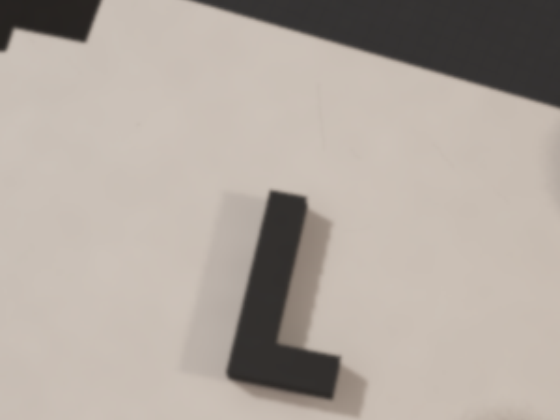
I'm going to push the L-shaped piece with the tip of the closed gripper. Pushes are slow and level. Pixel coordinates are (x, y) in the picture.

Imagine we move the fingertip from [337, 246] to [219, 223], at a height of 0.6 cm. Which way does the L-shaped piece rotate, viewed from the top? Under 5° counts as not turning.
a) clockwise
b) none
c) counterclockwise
c

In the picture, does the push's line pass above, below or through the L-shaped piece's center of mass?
Above it

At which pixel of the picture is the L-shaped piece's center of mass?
[277, 308]
